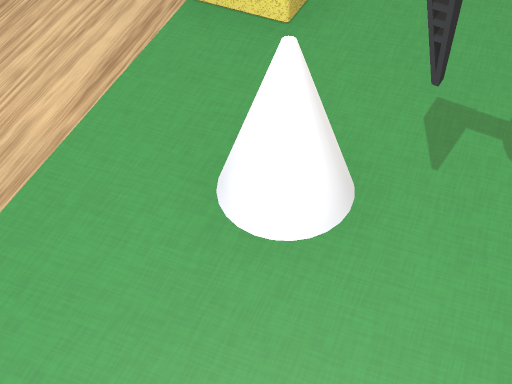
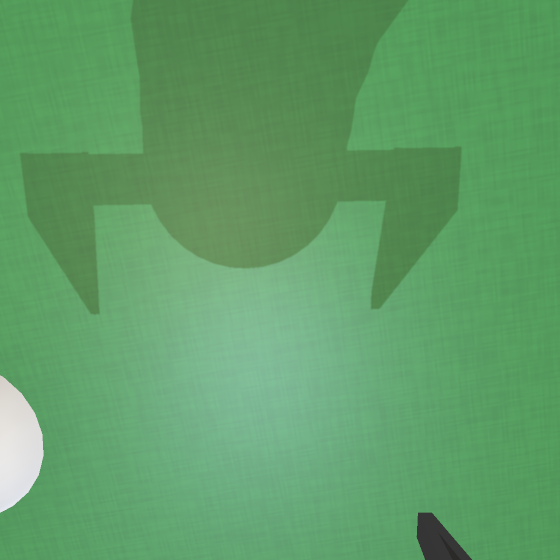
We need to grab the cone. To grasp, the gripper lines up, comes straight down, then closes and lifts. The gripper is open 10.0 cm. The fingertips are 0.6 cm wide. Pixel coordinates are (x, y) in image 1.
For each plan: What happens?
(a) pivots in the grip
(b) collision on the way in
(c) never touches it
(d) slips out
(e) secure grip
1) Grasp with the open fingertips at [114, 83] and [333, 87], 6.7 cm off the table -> e
